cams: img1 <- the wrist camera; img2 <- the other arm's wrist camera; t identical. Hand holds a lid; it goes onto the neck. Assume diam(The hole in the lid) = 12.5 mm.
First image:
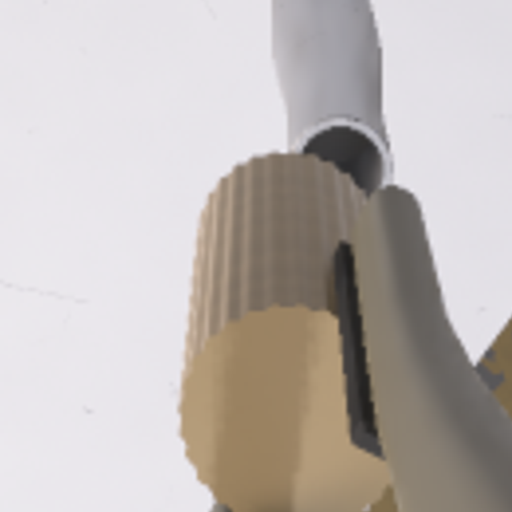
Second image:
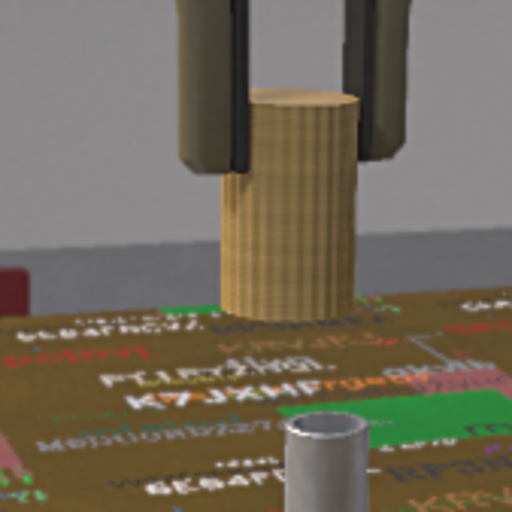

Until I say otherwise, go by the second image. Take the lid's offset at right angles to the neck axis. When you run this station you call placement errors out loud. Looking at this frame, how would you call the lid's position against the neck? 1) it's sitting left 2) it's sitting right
1
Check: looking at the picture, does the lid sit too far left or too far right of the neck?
Too far left
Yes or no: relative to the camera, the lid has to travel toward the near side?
Yes
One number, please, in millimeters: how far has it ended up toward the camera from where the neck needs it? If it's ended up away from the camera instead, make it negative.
-2.3 mm
